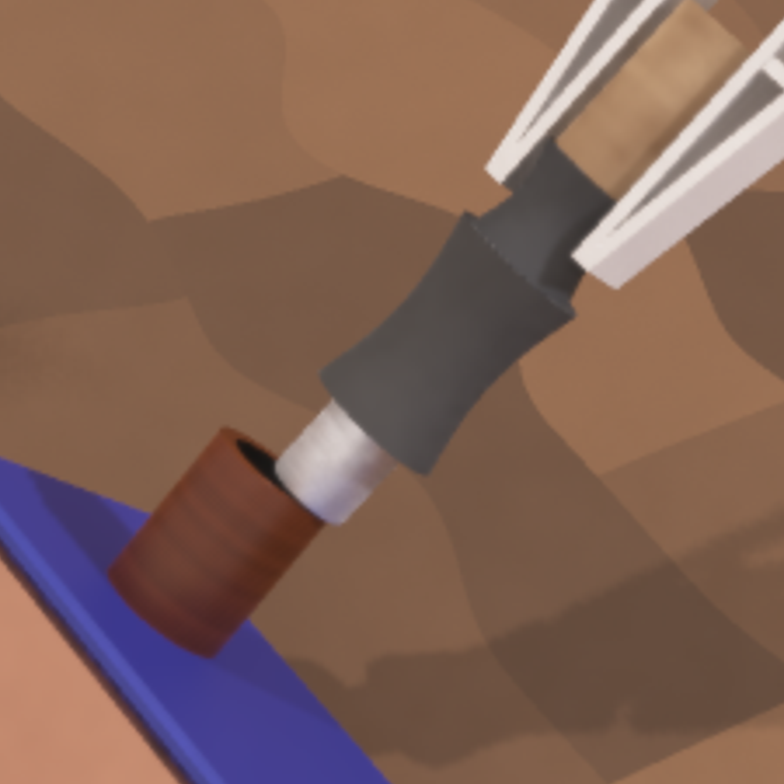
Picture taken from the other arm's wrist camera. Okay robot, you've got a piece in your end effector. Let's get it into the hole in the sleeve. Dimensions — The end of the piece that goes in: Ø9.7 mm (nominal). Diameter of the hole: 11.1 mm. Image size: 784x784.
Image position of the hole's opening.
[276, 473]
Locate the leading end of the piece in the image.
[307, 494]
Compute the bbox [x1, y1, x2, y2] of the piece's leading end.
[275, 464, 339, 524]
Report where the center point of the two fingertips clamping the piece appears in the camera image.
[550, 228]
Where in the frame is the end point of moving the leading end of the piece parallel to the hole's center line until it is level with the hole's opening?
[304, 498]
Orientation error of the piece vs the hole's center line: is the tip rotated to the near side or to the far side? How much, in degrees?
far side, 2°
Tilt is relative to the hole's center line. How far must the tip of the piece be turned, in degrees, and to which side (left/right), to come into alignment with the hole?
3 degrees, right
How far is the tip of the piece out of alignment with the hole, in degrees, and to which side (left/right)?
3 degrees, left
